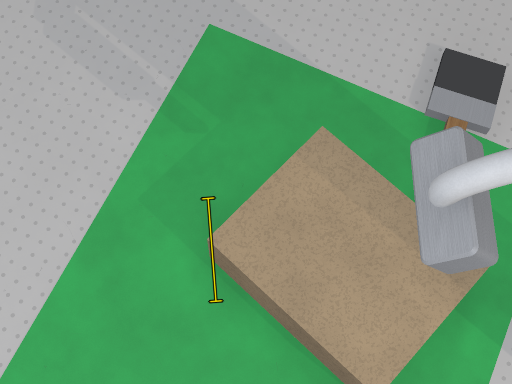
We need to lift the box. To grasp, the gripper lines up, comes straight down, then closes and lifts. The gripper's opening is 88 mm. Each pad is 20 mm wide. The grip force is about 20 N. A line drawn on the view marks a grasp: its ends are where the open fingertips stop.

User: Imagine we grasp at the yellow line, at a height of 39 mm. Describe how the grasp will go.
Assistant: It slips out as the fingers close.

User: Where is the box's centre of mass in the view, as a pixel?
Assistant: (343, 261)
